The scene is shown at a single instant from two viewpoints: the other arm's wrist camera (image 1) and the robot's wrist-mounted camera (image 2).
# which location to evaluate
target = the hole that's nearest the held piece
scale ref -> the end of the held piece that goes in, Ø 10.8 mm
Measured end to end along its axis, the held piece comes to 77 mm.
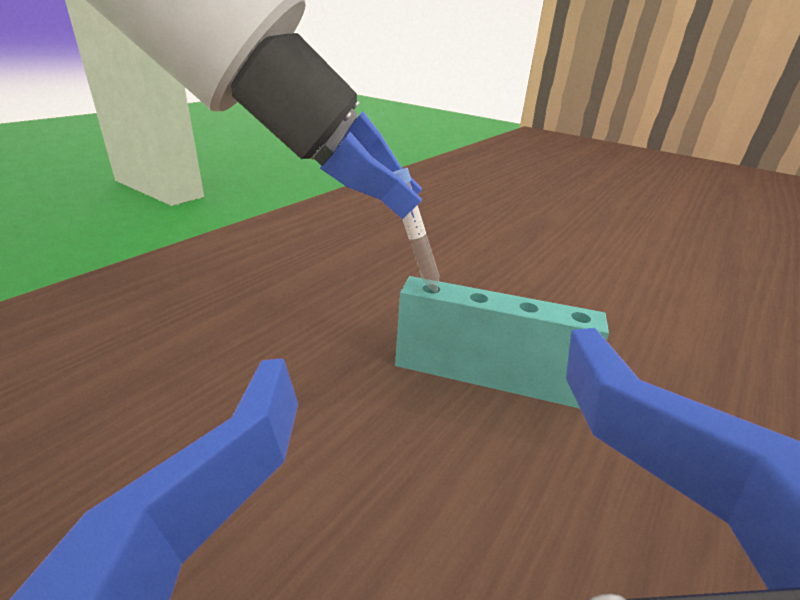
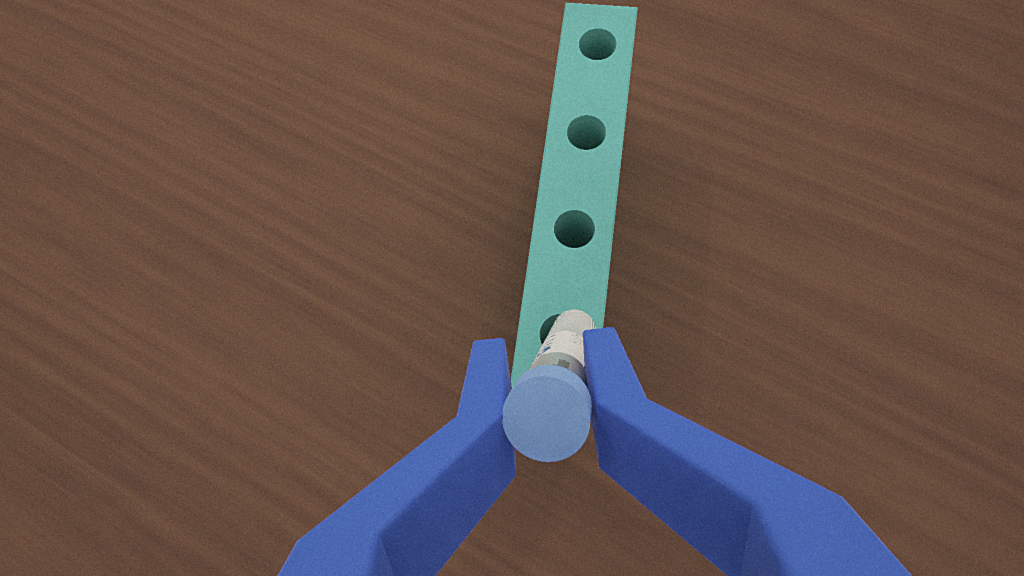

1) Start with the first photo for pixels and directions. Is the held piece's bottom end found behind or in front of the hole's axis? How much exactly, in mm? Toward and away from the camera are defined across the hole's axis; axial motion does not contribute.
In front, 4.3 mm
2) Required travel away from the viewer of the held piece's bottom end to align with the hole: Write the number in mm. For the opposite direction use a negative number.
4.3
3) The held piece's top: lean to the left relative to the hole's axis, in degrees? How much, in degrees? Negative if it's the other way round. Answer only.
23
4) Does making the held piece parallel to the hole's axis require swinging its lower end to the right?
No
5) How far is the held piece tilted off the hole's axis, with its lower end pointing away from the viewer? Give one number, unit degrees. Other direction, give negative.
-6
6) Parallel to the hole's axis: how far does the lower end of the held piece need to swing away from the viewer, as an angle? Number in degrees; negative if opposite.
6
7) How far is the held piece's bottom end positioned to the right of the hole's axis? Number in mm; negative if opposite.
2.8
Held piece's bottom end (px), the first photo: (435, 291)
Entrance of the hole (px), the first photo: (431, 288)
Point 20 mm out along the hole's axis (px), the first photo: (434, 261)
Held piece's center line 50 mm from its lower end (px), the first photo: (411, 217)
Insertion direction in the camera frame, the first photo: [-0.05, 0.84, 0.54]
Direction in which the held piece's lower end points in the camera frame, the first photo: [0.32, 0.87, 0.38]
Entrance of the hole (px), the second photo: (560, 334)
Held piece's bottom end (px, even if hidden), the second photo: (576, 323)
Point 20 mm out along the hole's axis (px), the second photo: (561, 318)
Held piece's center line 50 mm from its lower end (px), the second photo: (561, 371)
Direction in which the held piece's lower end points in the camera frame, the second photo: [0.18, -0.12, 0.98]
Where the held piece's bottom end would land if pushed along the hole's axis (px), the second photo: (576, 324)
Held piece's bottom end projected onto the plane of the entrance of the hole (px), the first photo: (435, 292)
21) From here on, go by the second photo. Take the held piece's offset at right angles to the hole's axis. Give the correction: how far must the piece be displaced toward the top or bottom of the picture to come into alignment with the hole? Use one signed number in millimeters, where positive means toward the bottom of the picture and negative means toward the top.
+2.9 mm
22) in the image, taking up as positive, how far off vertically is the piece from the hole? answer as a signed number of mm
+2.9 mm
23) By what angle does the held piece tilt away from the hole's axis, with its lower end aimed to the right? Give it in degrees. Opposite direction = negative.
6
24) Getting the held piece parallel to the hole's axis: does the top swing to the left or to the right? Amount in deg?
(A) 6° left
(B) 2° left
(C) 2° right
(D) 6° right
D
